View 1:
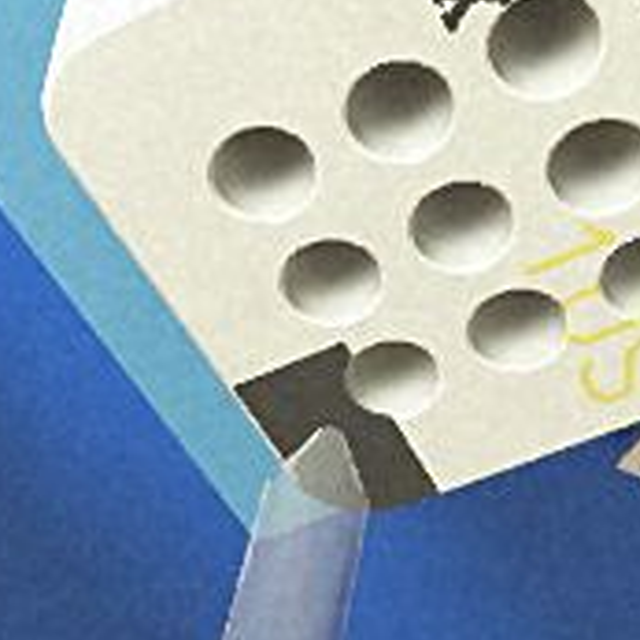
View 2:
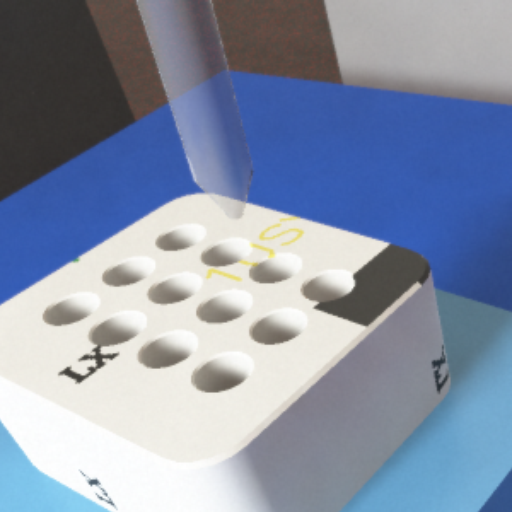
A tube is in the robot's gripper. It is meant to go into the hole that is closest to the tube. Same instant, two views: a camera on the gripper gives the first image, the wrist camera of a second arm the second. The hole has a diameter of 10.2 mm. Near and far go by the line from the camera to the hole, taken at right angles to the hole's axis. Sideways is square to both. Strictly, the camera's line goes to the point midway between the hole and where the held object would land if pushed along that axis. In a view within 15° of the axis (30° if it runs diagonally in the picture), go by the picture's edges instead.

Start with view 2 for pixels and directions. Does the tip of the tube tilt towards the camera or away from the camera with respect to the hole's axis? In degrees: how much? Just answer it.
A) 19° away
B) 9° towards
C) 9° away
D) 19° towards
C
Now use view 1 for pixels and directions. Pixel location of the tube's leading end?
[330, 436]
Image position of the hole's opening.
[331, 283]
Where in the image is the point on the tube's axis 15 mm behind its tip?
[302, 559]
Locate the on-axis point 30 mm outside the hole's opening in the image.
[335, 488]
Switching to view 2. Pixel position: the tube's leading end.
[235, 215]
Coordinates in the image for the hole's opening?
[278, 325]
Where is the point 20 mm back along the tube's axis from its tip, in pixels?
[204, 104]
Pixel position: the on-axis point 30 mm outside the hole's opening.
[226, 179]
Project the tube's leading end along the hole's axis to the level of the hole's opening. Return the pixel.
[276, 327]
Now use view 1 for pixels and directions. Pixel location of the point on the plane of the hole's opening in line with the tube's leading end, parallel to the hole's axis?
[328, 279]
